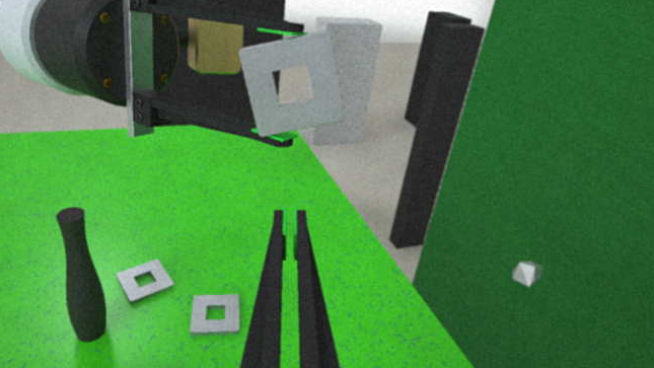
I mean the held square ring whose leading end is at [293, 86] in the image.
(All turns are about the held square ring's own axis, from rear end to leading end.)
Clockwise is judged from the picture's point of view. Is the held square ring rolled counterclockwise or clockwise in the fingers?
counterclockwise
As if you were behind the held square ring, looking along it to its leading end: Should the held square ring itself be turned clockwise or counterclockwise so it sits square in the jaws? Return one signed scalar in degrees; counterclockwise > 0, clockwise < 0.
17.1
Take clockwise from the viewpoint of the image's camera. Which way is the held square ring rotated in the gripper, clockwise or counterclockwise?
counterclockwise
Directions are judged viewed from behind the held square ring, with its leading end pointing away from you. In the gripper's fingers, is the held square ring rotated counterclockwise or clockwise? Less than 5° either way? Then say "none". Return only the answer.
clockwise
